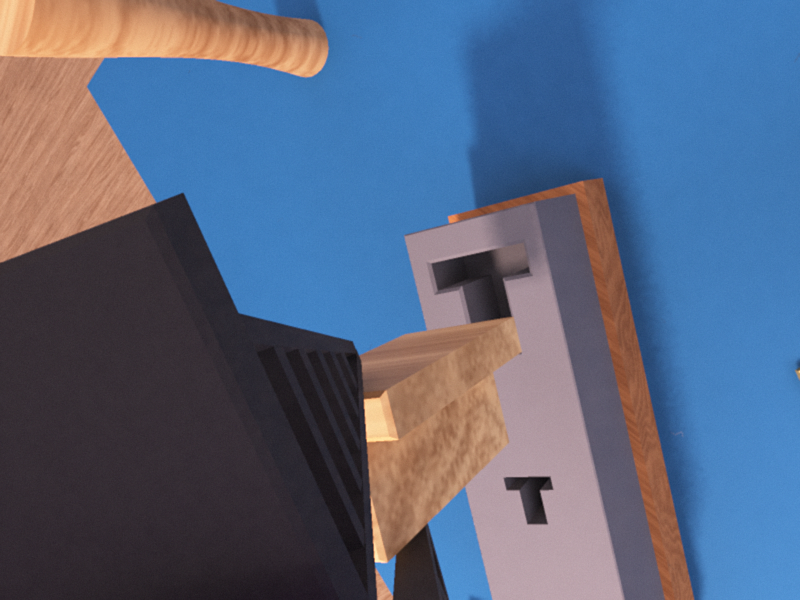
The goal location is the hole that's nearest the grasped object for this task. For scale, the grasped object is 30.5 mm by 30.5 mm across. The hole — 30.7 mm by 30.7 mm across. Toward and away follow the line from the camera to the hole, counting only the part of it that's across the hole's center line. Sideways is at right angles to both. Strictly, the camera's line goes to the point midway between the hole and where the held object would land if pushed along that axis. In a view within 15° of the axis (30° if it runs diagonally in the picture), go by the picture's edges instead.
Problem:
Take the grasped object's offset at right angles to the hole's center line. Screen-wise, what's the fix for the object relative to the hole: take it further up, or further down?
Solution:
Take it further up on the screen.
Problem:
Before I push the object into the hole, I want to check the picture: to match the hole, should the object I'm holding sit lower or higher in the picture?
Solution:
higher
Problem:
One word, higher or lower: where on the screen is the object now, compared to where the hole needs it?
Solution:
lower
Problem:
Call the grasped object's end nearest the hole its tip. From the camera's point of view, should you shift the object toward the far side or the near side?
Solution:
The far side
